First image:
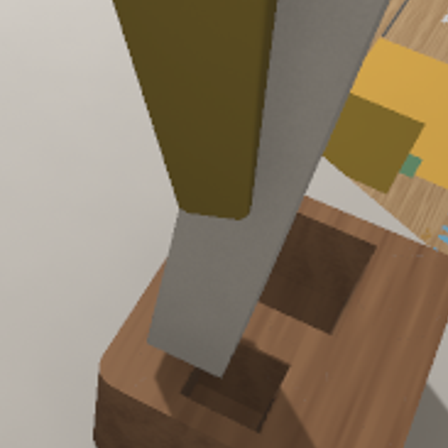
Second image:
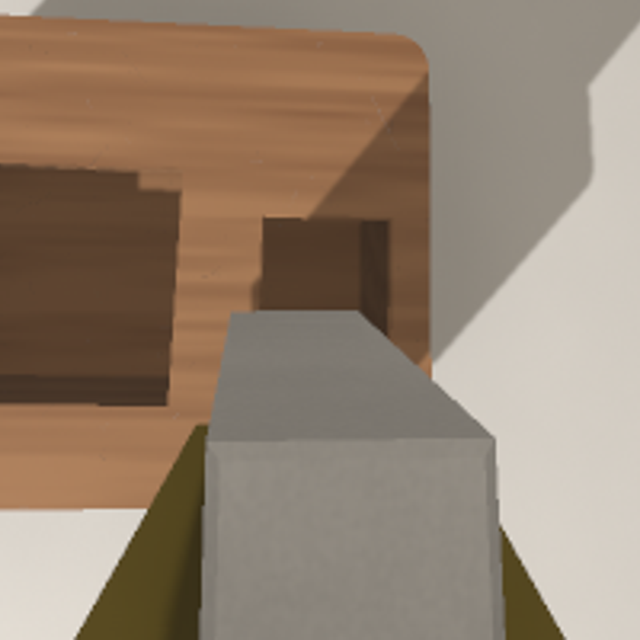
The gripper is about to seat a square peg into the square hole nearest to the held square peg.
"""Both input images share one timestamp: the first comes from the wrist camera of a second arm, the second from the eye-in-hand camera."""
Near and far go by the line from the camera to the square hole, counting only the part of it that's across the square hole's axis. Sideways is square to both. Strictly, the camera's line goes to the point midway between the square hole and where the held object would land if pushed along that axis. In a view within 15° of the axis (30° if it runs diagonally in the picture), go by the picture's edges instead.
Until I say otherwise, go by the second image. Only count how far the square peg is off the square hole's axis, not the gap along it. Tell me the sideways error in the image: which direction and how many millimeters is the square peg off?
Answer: Left, 6 mm
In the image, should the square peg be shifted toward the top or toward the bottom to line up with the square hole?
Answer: Toward the top
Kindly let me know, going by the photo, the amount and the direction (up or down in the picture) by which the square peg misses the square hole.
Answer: Down, 14 mm
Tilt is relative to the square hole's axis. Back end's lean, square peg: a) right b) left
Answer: b
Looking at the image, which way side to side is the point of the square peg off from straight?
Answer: Right
